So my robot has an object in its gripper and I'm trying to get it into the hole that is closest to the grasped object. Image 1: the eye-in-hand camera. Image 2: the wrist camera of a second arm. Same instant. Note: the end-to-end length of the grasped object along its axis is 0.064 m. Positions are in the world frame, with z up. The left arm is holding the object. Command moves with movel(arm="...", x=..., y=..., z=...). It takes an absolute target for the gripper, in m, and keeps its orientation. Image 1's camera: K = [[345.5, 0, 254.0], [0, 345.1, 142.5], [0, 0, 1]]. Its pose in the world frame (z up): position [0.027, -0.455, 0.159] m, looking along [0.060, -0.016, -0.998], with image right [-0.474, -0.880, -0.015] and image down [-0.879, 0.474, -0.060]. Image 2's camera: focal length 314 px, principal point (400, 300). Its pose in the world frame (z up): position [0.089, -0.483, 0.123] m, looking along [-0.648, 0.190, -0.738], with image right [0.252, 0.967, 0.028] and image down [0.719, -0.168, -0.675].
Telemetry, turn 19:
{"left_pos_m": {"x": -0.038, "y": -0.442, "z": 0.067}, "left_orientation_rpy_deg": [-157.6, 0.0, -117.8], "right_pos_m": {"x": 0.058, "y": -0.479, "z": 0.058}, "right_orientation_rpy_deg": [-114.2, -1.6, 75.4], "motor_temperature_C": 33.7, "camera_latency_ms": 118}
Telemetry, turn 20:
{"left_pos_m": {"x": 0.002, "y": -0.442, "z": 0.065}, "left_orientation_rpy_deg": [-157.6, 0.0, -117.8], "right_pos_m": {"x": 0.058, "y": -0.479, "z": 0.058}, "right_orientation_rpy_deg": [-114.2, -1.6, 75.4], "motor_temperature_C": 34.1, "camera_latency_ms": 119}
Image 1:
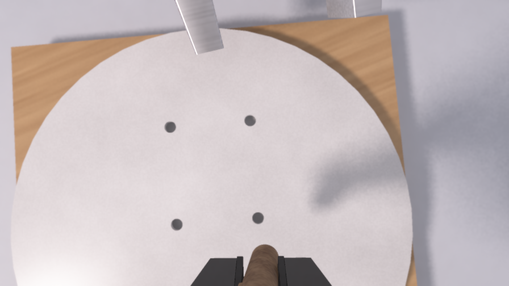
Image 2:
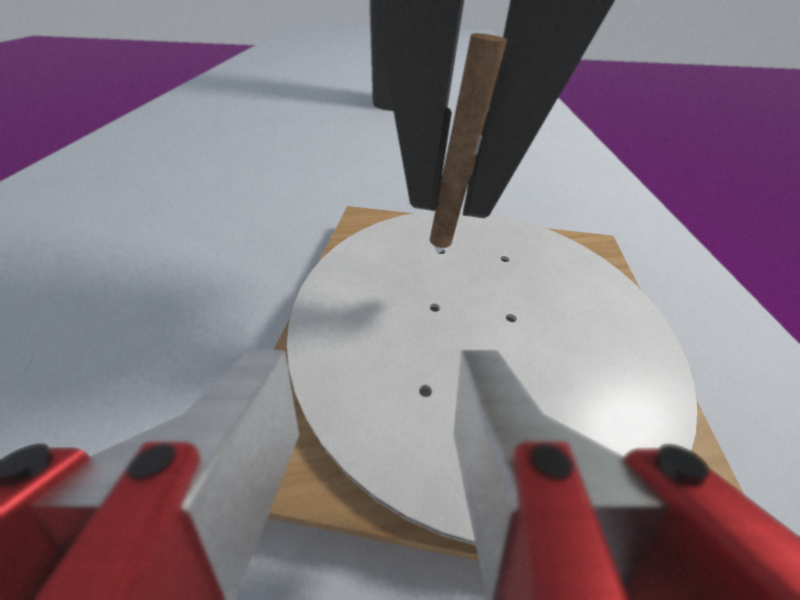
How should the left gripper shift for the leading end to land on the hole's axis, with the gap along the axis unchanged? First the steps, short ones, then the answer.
Now at {"x": 0.002, "y": -0.442, "z": 0.065}
Move by {"x": 0.008, "y": -0.001, "z": 0.000}
x: 0.002 + 0.008 = 0.010
y: -0.442 - 0.001 = -0.443
z: 0.065 + 0.000 = 0.065
So: movel(arm="left", x=0.010, y=-0.443, z=0.065)

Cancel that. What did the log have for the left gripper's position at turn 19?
{"x": -0.038, "y": -0.442, "z": 0.067}
